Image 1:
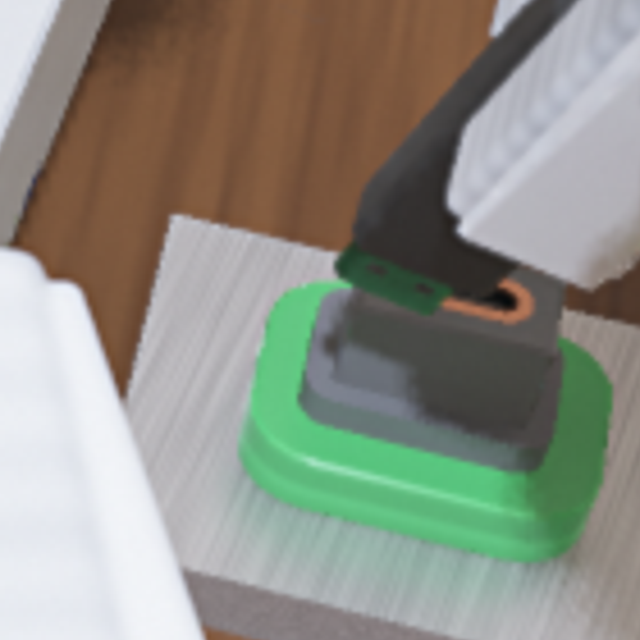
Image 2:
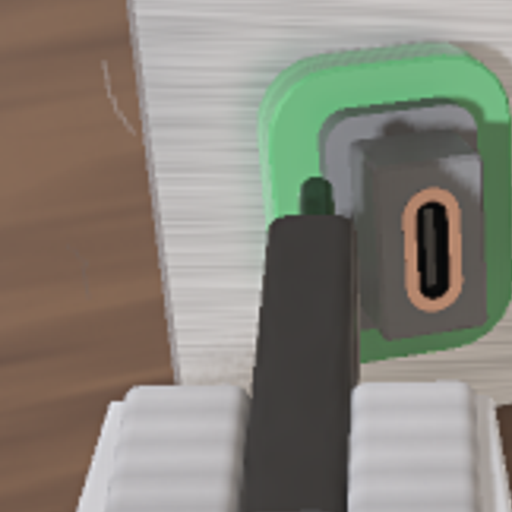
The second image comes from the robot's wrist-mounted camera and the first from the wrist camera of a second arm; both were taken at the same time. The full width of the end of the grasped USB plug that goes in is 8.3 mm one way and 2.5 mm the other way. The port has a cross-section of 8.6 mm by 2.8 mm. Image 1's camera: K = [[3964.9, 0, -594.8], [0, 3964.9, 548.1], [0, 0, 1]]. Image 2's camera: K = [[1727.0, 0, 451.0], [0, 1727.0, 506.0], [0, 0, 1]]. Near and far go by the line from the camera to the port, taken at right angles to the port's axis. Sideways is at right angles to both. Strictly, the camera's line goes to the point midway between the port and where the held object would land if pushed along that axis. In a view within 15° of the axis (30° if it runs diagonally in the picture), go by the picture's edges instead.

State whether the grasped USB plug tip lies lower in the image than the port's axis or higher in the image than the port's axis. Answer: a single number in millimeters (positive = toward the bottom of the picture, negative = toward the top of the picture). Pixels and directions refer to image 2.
-6.1
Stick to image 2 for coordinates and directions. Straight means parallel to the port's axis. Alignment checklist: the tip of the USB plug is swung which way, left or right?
right
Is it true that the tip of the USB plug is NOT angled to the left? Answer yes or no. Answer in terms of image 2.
yes
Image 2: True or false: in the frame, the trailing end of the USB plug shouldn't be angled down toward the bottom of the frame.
True
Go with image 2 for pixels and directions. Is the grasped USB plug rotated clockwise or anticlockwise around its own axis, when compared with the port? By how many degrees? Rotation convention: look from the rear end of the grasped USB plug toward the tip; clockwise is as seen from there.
0 deg
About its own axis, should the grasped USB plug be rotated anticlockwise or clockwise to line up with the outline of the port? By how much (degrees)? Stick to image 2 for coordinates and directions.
0 deg
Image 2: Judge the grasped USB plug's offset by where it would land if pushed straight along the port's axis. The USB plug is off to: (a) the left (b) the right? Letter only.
a
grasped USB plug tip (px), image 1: x=384, y=285
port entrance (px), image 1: x=462, y=290
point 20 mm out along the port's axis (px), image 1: x=535, y=87
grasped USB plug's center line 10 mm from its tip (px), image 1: x=444, y=221
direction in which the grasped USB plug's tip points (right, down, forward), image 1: [-0.20, 0.39, 0.90]
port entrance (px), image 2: x=433, y=250
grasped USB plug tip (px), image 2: x=318, y=223
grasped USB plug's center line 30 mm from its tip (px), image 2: x=302, y=488
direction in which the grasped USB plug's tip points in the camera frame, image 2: [-0.02, -0.67, 0.74]
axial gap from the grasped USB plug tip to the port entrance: 8.0 mm
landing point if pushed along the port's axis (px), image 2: x=295, y=191
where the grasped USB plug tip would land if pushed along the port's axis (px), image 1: x=358, y=365
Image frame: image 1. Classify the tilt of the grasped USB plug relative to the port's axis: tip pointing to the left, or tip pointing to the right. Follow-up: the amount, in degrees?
left, 15 deg
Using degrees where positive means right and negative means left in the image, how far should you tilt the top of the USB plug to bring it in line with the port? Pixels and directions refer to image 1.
-15°
